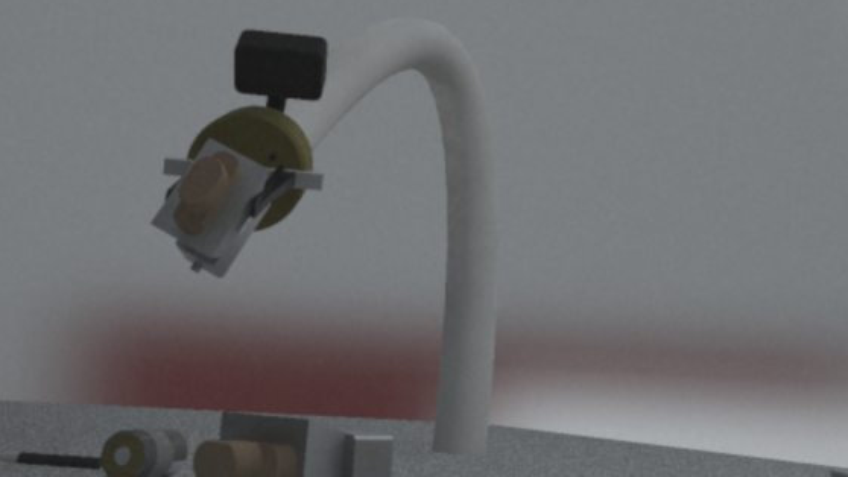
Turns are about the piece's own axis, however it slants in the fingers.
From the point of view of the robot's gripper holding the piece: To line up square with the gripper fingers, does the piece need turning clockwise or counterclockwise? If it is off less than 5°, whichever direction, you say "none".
Clockwise
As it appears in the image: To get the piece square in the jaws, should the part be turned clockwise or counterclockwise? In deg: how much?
Counterclockwise, 23.7°
